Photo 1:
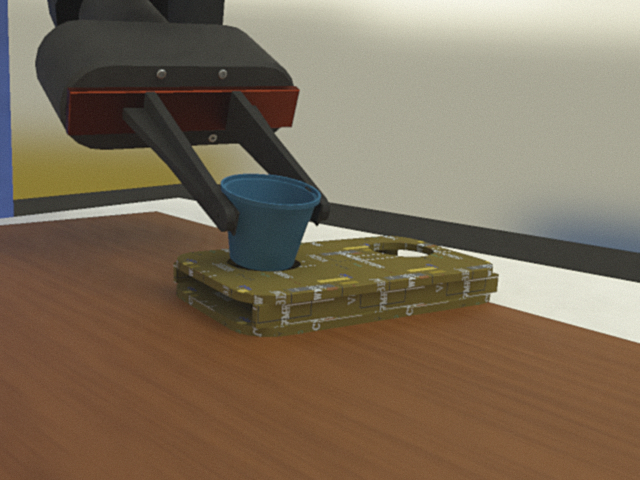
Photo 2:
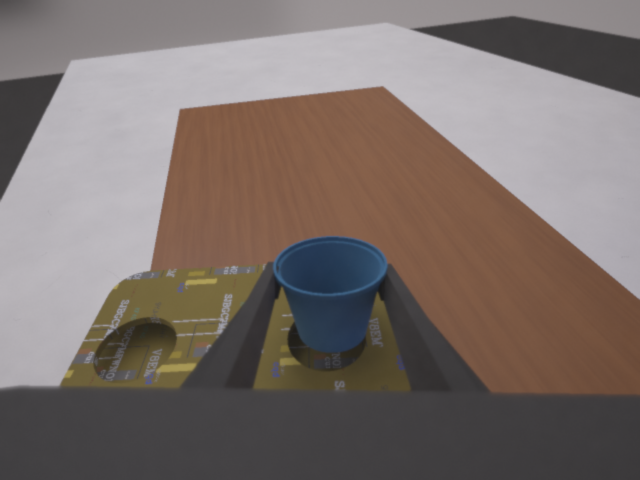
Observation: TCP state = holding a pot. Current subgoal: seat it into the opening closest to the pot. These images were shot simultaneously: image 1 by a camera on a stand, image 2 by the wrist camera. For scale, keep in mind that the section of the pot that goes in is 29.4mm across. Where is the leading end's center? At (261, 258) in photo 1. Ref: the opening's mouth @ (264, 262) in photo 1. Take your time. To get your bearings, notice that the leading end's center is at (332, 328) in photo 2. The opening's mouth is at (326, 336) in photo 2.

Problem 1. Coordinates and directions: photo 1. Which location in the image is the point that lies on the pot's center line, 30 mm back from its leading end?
(270, 196)
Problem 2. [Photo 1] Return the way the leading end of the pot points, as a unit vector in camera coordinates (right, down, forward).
[-0.15, 0.93, 0.34]
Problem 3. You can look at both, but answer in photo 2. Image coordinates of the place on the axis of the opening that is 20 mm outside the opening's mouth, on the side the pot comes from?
(325, 305)
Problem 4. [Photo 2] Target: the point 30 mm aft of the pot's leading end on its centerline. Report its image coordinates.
(330, 269)
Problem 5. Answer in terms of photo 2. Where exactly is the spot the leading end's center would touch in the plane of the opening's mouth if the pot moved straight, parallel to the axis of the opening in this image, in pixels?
(332, 332)
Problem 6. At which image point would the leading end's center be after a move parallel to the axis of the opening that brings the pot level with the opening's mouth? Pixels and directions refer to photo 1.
(261, 264)
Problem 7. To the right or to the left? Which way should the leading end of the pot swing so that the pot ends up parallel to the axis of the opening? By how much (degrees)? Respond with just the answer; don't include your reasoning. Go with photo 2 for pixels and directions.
0°
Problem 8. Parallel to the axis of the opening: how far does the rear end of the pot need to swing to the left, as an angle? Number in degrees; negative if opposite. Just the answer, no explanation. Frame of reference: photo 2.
0
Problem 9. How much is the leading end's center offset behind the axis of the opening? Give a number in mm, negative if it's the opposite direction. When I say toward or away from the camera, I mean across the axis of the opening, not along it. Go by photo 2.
2.3
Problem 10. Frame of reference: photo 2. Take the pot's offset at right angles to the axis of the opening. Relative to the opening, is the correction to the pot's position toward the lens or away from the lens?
Toward the lens
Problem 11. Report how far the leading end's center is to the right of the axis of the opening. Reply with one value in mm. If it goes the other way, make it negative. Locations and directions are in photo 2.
2.7
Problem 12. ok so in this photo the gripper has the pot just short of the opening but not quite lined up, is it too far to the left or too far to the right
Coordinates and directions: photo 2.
too far to the right
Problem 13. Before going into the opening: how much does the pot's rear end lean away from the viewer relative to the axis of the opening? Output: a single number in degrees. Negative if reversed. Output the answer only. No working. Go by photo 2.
10
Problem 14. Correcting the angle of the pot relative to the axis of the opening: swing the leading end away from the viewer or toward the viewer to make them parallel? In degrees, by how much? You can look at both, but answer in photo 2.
away, 10°
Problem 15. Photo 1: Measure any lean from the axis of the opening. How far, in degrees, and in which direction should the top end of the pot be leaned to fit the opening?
5° to the left
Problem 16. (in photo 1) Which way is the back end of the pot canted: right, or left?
It's canted right.
